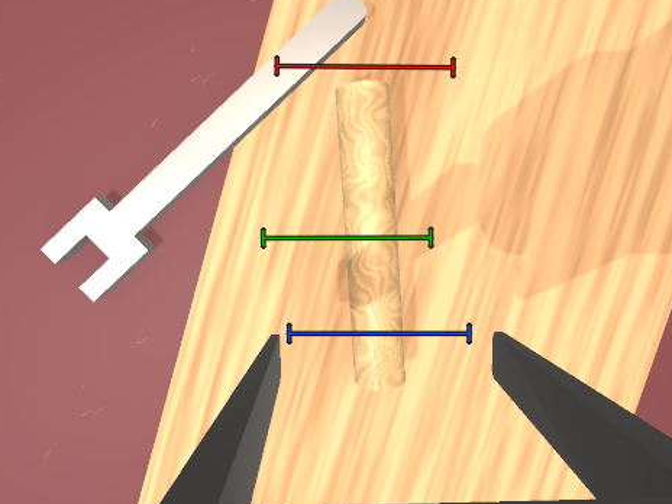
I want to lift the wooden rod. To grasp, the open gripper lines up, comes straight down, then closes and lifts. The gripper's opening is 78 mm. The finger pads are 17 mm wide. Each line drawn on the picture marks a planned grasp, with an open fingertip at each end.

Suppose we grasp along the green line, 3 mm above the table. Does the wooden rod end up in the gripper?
Yes
